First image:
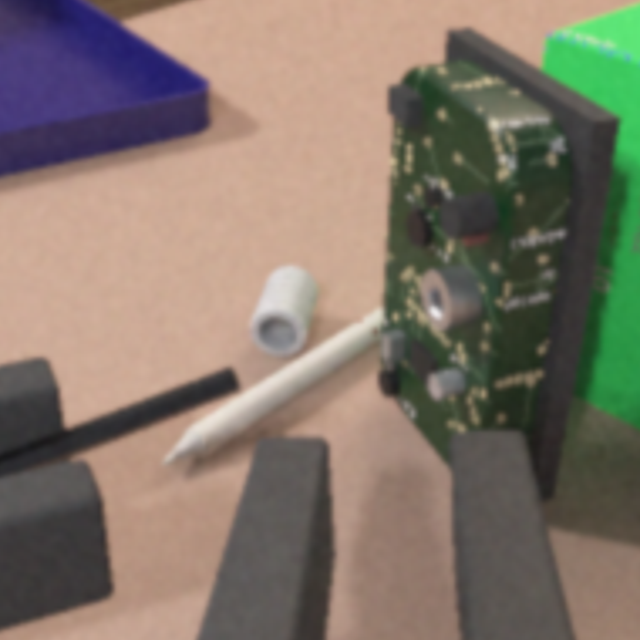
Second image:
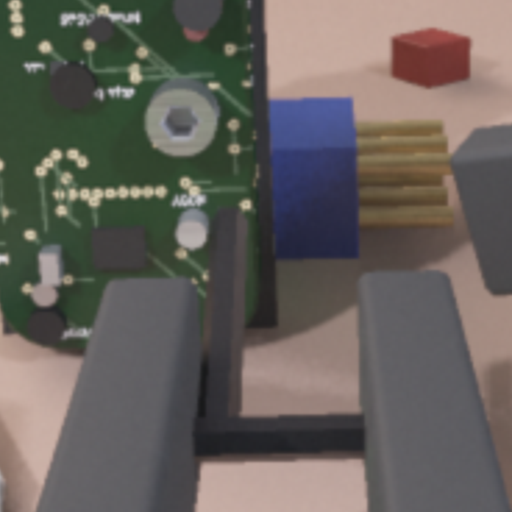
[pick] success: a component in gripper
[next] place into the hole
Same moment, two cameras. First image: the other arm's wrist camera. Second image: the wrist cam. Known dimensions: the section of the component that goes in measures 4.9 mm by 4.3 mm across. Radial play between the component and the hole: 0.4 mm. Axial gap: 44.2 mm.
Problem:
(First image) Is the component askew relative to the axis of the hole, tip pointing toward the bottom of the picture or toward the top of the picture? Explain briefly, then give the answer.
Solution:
Tip at x=236, y=378
30 mm back along its center line: x=66, y=444
If it were straight, that would be at x=59, y=418
The difference has a component of 26.8 px toward the bottom of the picture
At about 6.16 px/mm, that's 26.8 / 6.16 = 4.4 mm
Its back end leans asin(4.4 / 30) = 8° that way, so its tip points toward the top of the picture
Answer: up
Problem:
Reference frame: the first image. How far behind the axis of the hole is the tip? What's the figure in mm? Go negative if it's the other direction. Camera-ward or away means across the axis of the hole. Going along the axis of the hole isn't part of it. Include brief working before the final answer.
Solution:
The first image: tip at x=236, y=378, hole at x=435, y=300
The second image: tip at x=229, y=219, hole at x=180, y=122
Let g be the gap along the axis, d the offset away from the first image's camera, and s the offset downward in the first image
s ≈ 6.1 mm
In the first image it looks 36.1 mm out along the axis: 0.9 g + 0.44 d - 0.01 s = 36.1
In the second image it looks 11.0 mm out along the axis: 0.31 g + 0.76 d + 0.57 s = 11.0
Solving: g = 44.1 mm, d = -8.1 mm
Answer: -8.1
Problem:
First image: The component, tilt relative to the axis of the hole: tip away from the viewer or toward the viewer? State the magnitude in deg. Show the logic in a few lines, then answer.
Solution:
If it were straight, the component would be seen about 75° from end-on
It's seen about 81° from end-on
Its back end leans 81 - 75 = 6° away from the viewer, so its tip points toward the viewer
Answer: toward, 6 degrees
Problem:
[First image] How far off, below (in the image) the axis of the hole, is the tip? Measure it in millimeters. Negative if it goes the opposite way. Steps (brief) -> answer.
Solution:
Tip at x=236, y=378, hole at x=435, y=300
Gap along the axis ≈ 44.2 mm
Pushed straight in, it lands at x=461, y=327
Its miss has a component of 31.8 px toward the bottom of the picture
Scale that way ≈ 5.25 px/mm
Offset = 31.8 / 5.25 = 6.1 mm
Answer: 6.1
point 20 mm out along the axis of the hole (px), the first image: x=341, y=320
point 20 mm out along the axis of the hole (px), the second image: x=170, y=162
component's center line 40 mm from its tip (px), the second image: x=219, y=410
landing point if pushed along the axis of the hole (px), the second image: x=241, y=121
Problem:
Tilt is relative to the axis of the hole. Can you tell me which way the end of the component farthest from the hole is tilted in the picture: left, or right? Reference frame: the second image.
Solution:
Right
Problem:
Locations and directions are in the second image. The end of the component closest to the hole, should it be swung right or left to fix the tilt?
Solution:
It should be swung right.
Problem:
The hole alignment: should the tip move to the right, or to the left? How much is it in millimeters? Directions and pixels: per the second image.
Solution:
left, 9.9 mm
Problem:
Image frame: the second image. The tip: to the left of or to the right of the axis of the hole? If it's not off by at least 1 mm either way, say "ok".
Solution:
right
